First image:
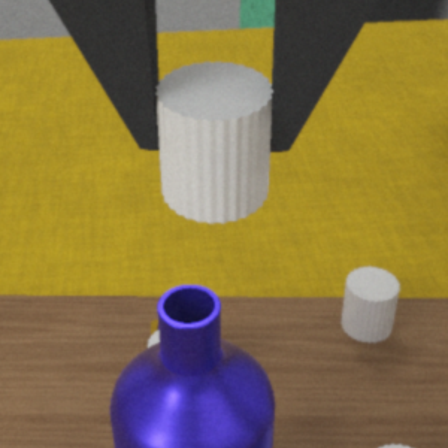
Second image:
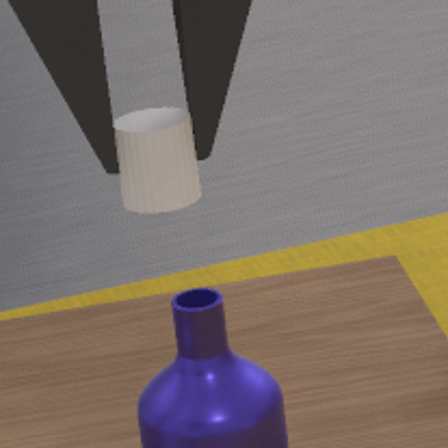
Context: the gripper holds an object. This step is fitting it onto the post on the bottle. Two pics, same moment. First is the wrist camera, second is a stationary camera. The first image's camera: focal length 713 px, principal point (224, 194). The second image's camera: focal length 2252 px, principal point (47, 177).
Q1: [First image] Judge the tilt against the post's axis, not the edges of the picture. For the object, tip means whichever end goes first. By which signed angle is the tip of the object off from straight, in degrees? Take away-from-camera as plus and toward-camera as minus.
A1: +4°
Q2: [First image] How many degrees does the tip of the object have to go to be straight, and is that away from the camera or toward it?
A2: 4°, toward the camera
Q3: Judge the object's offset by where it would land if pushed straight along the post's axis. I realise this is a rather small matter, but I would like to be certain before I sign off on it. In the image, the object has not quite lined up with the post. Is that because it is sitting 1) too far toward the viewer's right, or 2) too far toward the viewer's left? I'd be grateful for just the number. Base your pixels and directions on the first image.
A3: 1
